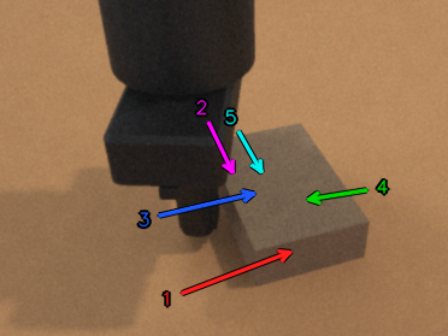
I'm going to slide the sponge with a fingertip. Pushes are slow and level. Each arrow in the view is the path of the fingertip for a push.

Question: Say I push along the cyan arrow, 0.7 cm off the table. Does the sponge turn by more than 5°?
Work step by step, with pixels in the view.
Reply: The push goes from (238, 132) to (261, 171).
In the view, it goes mostly down.
The center of mass is at (280, 196). Projected to the push's height, it's at (280, 203).
The push's line passes through the center of mass.
Pushing down, through the center of mass, slides it with almost no turn.
Answer: No.
